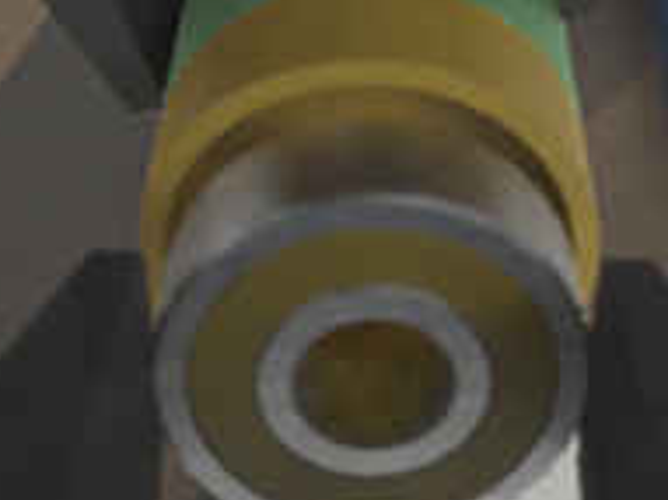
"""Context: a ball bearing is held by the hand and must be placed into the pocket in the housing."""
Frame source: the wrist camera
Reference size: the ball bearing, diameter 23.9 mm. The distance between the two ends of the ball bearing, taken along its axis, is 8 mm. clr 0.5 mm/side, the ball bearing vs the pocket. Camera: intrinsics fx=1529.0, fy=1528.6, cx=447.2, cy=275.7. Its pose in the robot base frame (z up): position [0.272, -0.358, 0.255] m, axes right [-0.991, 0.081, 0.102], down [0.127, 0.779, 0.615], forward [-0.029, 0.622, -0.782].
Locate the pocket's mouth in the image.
(370,259)

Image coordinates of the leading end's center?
(370,300)

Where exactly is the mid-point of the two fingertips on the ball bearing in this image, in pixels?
(372,353)

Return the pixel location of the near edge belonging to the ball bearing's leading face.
(373,119)

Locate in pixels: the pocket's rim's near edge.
(373,83)

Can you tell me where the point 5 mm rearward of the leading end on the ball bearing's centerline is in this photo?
(372,350)

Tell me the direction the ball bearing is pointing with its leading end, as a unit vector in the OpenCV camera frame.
[-0.06, -0.55, 0.83]

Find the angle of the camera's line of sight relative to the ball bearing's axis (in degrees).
35 degrees

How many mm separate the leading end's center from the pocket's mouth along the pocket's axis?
4 mm

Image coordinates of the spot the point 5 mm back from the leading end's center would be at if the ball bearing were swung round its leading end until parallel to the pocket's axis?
(369,357)

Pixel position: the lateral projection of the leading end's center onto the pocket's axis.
(369,300)

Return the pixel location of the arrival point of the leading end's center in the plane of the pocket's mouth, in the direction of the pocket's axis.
(371,258)

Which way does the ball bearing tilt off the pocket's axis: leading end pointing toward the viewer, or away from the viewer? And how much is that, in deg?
away, 5 degrees

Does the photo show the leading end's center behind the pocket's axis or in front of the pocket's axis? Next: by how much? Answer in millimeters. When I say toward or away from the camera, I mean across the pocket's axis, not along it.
0 mm

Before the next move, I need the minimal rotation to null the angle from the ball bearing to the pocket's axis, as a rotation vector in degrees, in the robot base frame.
[-5, 2, 0]

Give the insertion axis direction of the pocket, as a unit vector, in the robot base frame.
[-0.07, -0.01, -1.00]

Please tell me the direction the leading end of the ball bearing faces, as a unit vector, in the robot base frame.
[-0.03, 0.08, -1.00]

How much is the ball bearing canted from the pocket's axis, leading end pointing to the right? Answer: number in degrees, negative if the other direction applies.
-2
